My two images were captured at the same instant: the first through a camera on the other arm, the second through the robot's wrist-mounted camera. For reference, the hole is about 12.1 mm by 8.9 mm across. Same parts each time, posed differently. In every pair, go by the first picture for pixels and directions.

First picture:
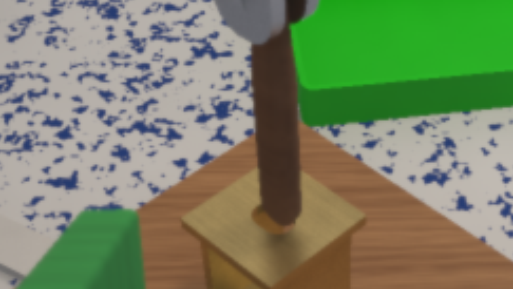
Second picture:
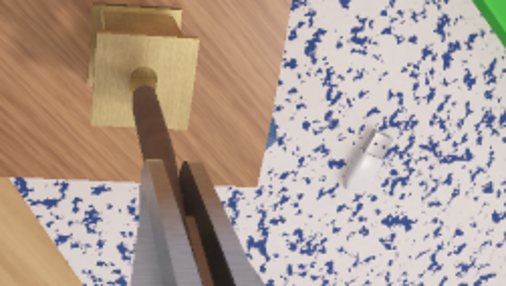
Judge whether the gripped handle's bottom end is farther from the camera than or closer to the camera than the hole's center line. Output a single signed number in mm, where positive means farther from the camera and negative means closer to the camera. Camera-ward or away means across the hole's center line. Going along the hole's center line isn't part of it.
-3
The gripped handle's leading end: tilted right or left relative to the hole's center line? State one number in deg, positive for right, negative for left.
0
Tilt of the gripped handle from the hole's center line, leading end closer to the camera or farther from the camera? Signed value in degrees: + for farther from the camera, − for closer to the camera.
0
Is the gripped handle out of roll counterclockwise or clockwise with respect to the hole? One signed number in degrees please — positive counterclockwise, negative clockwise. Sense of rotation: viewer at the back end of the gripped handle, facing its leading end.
0
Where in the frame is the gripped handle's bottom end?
(282, 217)

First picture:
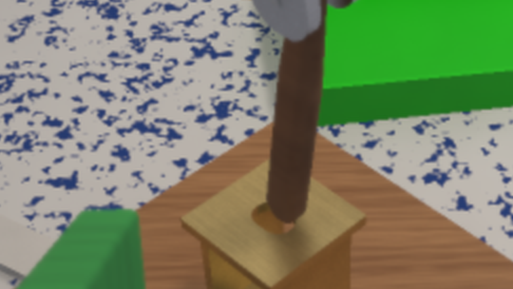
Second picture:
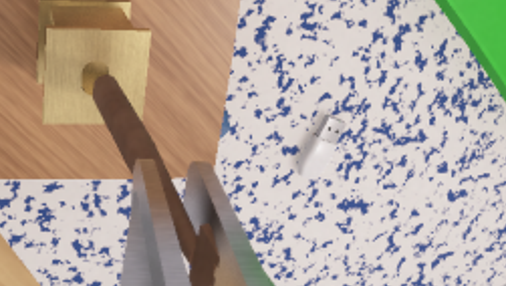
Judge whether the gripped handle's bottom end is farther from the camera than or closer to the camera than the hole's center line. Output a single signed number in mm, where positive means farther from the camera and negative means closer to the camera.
0
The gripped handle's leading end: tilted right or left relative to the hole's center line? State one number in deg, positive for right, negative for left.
-7
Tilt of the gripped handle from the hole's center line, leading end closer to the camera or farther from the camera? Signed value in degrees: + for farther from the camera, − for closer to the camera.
-2
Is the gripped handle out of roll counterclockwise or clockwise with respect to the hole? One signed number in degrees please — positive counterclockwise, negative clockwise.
0
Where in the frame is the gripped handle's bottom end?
(284, 214)

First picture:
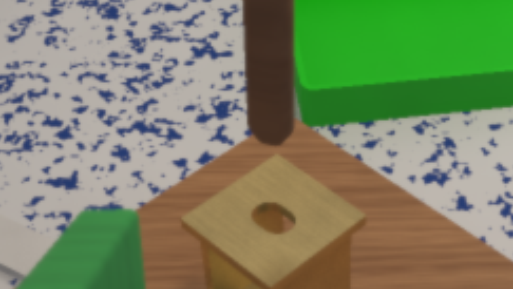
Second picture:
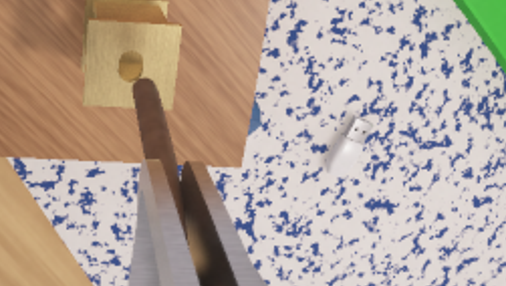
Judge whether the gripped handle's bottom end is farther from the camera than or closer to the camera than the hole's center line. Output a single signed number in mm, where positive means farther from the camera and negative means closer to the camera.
3
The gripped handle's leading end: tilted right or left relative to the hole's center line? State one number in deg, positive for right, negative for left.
-2
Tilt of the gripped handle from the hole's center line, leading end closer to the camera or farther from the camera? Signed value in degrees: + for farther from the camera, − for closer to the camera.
2
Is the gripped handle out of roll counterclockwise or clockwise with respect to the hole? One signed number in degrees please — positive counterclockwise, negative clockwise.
28
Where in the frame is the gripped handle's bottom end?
(271, 138)

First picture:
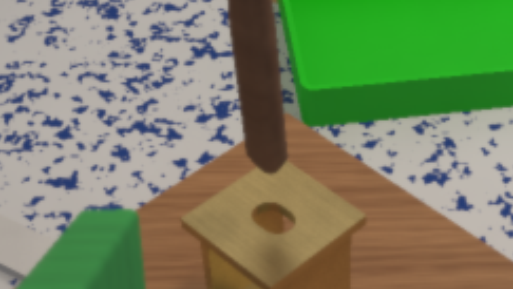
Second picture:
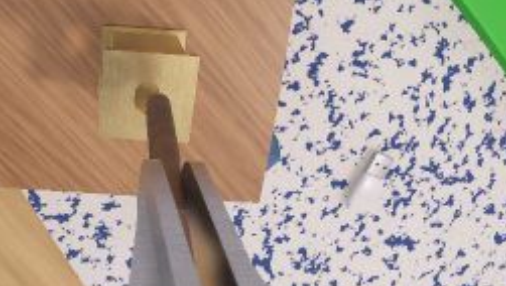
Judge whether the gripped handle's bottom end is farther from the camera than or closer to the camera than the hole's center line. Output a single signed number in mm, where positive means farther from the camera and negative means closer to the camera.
4
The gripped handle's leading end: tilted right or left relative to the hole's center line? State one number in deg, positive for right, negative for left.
2
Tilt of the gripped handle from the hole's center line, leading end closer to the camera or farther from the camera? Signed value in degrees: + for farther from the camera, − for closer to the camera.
2
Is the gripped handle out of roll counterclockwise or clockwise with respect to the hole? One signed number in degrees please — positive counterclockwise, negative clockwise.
0
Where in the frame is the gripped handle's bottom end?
(268, 165)

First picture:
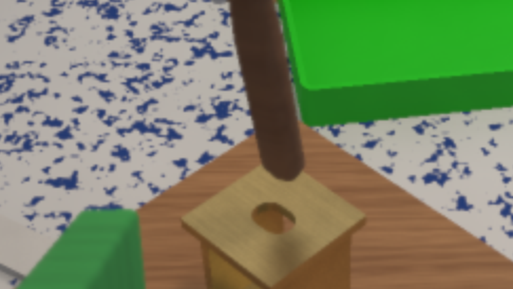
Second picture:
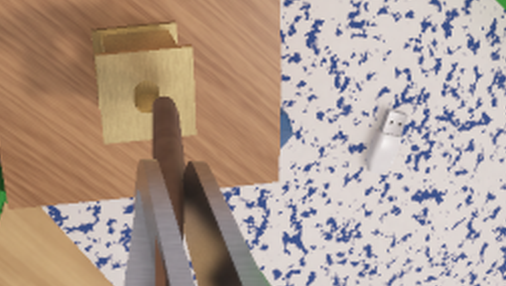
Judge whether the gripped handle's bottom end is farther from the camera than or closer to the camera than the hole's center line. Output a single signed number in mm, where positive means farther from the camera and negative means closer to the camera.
3
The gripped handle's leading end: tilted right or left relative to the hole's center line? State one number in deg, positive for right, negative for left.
6
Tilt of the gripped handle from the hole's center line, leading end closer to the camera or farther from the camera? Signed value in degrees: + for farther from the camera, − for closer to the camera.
3
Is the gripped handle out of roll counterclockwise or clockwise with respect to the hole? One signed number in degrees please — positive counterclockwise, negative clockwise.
18
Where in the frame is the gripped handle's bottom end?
(285, 173)

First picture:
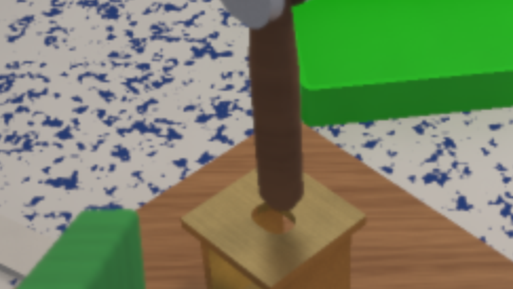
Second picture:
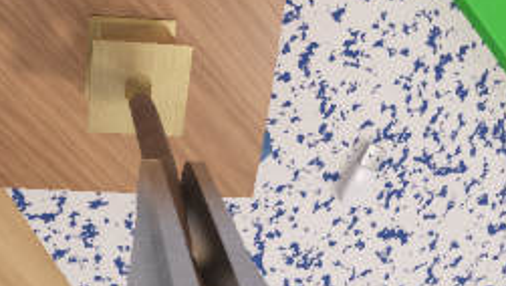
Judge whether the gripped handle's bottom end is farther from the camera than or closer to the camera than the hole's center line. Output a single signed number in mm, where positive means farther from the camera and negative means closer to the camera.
-1
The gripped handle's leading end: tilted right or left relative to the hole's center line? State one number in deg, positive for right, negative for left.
0
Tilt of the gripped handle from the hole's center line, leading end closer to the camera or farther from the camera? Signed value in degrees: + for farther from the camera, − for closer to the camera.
0
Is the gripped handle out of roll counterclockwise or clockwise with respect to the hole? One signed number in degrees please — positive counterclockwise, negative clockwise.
32
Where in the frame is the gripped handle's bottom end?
(281, 203)
